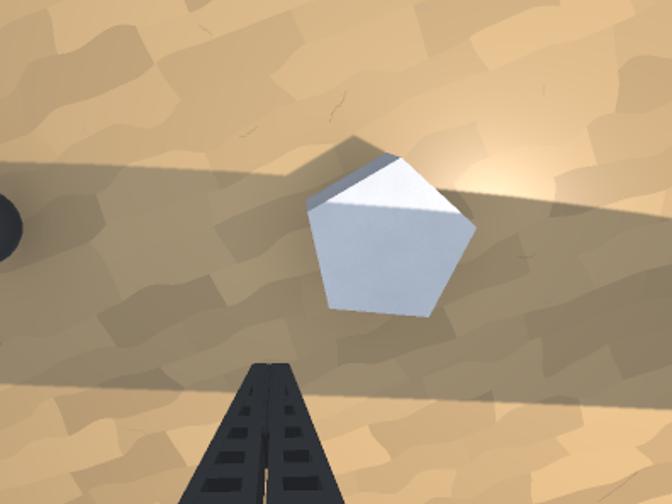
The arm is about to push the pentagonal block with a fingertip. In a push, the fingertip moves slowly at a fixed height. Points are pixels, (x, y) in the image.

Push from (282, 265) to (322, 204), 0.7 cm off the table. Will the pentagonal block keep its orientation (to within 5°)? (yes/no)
no

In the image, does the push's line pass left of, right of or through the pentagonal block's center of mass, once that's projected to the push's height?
Left of it

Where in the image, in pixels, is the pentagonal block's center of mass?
(381, 237)

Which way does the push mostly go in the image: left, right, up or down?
up
